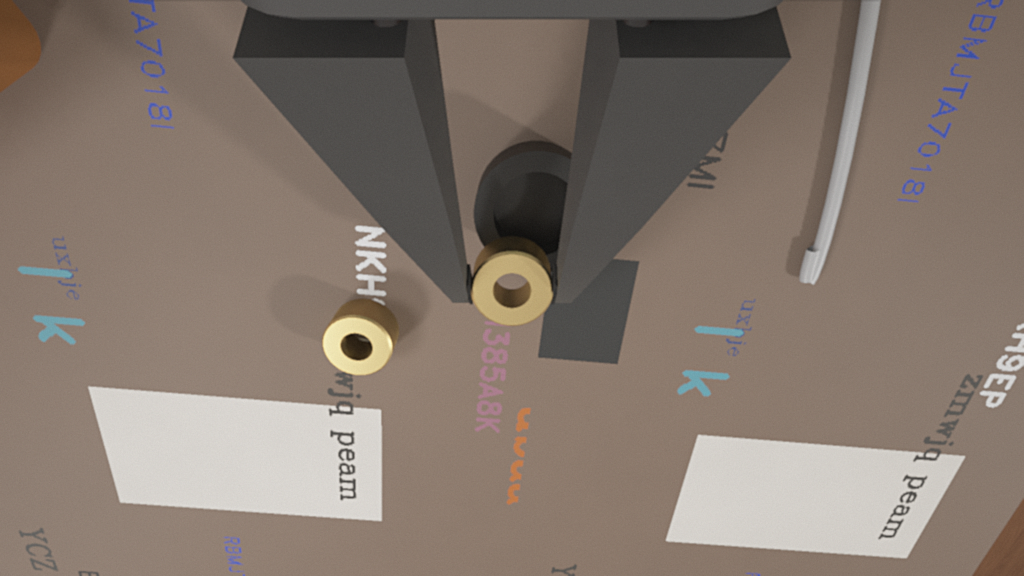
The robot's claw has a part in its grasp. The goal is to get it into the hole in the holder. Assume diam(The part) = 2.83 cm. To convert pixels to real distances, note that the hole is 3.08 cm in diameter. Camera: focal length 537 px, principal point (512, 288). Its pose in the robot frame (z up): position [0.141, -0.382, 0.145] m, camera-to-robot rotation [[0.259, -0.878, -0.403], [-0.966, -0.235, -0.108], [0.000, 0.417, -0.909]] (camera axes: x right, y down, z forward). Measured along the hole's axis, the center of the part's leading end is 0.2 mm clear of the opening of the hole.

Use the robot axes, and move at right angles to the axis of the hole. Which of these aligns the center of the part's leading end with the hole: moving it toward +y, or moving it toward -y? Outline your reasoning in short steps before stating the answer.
Move to the right ≈ 10.2 mm, along [0.32, -0.95, 0.00]
Move further from the camera ≈ -21.2 mm, along [-0.95, -0.32, 0.00]
y: 10.2 × -0.95 + -21.2 × -0.32 = -2.9 mm
Answer: -y
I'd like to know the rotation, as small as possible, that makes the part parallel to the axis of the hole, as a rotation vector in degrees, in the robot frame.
[0, 0, 0]
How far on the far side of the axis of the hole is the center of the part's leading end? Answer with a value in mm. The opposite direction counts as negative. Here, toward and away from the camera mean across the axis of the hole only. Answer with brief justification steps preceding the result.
Leading end at (511, 272), hole at (537, 215)
Gap along the axis ≈ 0.2 mm
Pushed straight in, it lands at (511, 272)
Its miss has a component of 55.4 px further from the camera
Scale that way ≈ 2.61 px/mm
Offset = 55.4 / 2.61 = 21.2 mm
Answer: +21.2
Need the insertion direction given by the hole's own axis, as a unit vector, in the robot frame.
[0.00, 0.00, -1.00]
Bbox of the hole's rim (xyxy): [493, 172, 580, 255]
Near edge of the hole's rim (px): (534, 171)
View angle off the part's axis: 23°
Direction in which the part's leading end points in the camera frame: [0.00, -0.42, 0.91]
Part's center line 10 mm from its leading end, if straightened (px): (511, 283)
